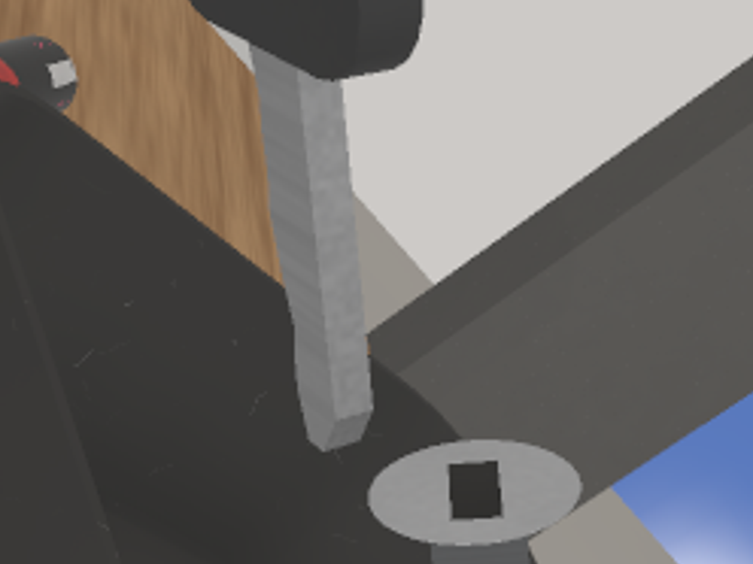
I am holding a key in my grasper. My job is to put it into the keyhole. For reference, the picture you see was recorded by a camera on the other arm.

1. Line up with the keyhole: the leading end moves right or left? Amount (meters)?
Right, 0.0079 m
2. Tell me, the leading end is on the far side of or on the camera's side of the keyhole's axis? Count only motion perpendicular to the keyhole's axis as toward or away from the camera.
Far side
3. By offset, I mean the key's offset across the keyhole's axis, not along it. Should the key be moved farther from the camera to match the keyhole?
No
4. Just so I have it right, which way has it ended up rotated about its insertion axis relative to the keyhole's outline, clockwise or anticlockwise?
Anticlockwise
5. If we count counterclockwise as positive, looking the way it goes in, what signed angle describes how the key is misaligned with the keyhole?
29°
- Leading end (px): (334, 440)
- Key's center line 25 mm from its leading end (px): (286, 13)
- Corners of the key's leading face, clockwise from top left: (309, 439), (345, 429), (359, 440), (323, 451)
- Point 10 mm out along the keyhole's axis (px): (461, 329)
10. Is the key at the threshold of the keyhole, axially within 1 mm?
Yes
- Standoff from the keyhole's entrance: 0.0002 m
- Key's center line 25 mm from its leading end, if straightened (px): (276, 13)
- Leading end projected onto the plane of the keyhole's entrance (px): (334, 442)
